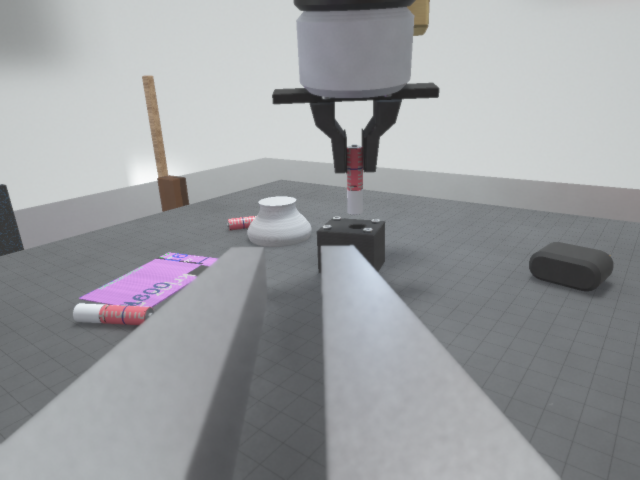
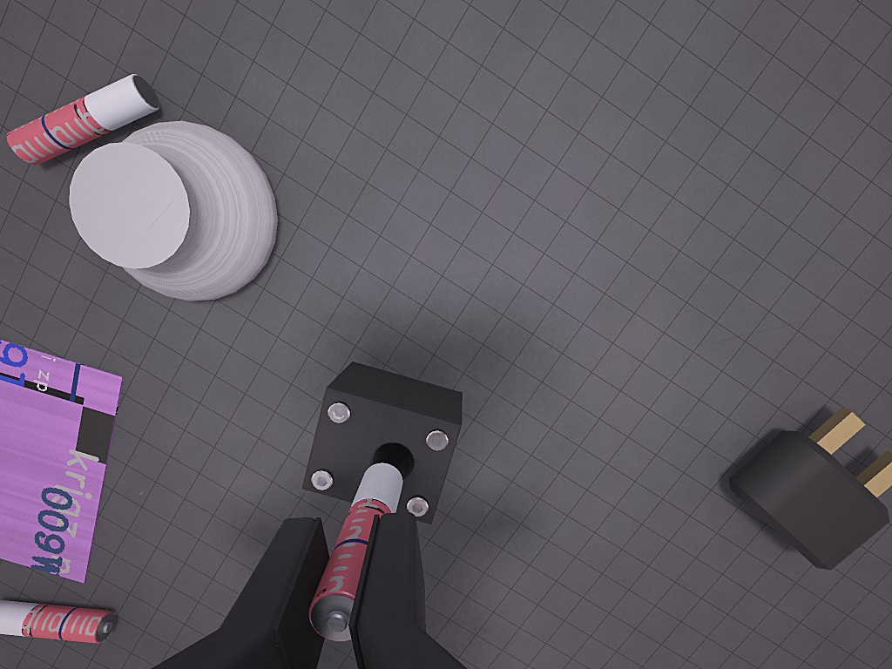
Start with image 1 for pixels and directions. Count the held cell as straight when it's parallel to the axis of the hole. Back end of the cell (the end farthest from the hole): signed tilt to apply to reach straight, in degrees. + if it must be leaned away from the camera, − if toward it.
3°
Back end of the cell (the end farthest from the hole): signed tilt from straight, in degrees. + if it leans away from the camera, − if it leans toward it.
-3°
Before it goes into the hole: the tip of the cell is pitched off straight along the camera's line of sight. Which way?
Away from the lens
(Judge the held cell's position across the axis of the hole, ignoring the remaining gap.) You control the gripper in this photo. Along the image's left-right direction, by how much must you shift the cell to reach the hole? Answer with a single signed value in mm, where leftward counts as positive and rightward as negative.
-1.2 mm
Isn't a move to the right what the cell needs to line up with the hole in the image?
Yes
